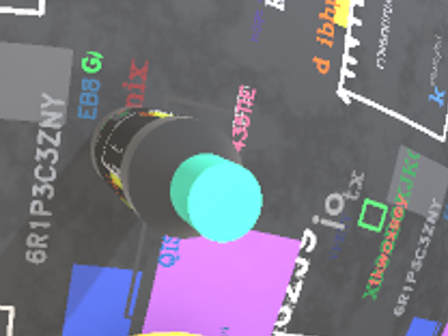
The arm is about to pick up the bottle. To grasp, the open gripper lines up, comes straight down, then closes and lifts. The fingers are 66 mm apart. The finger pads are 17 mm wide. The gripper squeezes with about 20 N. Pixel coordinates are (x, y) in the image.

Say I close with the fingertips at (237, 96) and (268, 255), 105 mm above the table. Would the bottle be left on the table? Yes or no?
Yes
